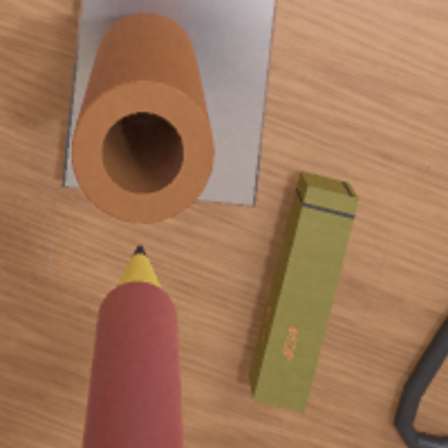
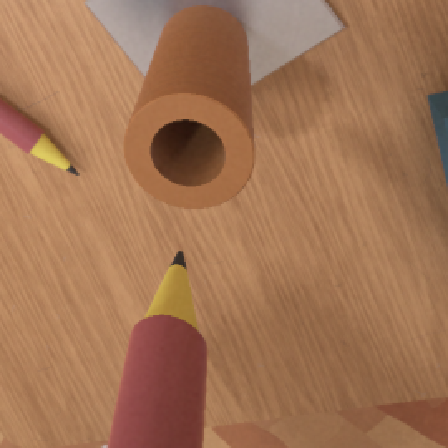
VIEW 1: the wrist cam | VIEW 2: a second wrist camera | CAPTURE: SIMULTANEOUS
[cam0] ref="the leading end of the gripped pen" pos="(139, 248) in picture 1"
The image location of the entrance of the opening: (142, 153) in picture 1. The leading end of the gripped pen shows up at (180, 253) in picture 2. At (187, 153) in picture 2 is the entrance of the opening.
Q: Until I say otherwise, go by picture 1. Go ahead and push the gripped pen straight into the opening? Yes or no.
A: Yes. It's lined up and straight, so guide it straight in.
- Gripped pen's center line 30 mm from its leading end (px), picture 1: (135, 370)
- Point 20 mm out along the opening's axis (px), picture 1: (141, 195)
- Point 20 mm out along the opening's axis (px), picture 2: (179, 205)
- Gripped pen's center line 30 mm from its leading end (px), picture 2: (159, 415)
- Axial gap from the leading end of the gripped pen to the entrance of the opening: 35 mm
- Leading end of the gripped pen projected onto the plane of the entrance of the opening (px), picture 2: (193, 148)
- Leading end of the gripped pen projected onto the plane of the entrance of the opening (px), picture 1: (142, 162)
